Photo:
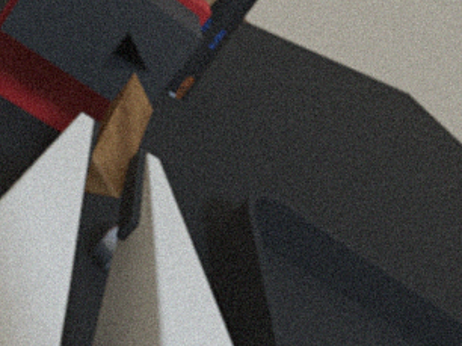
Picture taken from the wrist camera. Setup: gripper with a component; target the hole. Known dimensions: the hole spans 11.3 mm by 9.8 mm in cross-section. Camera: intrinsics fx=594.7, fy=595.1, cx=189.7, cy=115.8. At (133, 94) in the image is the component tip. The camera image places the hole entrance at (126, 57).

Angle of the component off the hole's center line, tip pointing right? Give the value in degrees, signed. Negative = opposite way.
9

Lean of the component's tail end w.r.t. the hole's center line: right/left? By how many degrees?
9° left

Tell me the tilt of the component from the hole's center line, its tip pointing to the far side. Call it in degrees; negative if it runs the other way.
1

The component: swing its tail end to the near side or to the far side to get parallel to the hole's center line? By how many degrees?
1° to the far side

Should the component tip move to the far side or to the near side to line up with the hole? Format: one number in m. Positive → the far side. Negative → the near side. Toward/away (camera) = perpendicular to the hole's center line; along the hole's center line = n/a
-0.003

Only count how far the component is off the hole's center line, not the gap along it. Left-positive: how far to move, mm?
3 mm

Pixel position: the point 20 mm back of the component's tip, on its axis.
(112, 137)

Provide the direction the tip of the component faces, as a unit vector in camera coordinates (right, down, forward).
[0.10, -0.43, 0.90]

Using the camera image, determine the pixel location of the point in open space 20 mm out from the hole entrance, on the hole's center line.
(121, 93)

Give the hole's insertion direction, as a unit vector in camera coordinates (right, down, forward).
[-0.04, -0.46, 0.89]

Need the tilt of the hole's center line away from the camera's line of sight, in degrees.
22

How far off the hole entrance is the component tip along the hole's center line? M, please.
0.013 m

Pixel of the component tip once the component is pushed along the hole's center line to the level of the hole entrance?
(135, 70)

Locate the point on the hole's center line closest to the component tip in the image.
(122, 80)
